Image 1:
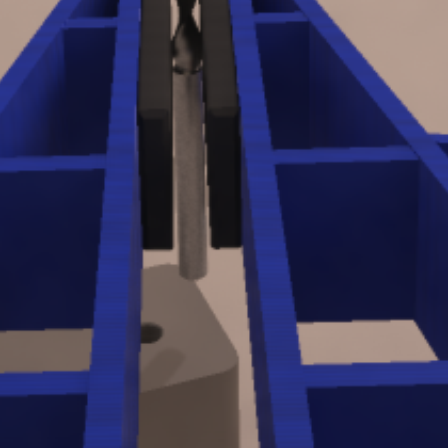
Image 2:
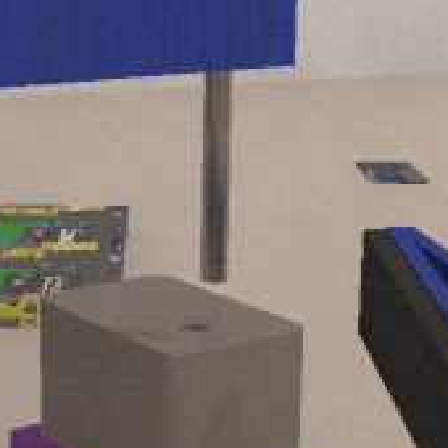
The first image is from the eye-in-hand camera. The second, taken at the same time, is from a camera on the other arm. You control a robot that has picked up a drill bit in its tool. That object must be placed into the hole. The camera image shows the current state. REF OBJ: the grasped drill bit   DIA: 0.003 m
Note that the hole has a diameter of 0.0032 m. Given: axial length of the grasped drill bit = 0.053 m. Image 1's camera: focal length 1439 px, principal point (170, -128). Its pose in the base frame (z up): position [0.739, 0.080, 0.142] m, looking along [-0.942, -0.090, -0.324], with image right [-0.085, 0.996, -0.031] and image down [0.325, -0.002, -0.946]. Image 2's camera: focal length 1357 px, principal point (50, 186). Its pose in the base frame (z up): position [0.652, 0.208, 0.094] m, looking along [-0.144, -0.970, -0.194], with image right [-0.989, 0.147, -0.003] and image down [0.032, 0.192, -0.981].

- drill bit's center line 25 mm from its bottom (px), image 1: (186, 53)

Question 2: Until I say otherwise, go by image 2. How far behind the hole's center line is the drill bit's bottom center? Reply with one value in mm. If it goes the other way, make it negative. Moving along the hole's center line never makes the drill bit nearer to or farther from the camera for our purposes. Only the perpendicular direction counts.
-4.6
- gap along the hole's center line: 6.7 mm
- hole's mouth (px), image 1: (146, 332)
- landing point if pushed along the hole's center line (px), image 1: (194, 329)
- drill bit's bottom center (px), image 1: (193, 273)
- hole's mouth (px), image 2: (193, 326)
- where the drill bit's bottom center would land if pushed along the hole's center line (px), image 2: (212, 339)
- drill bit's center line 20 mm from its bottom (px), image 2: (217, 98)
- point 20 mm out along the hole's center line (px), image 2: (196, 153)
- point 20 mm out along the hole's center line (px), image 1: (138, 163)
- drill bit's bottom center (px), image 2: (213, 280)

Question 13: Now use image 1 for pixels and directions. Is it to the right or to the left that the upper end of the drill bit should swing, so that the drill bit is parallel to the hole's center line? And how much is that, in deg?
0.0°
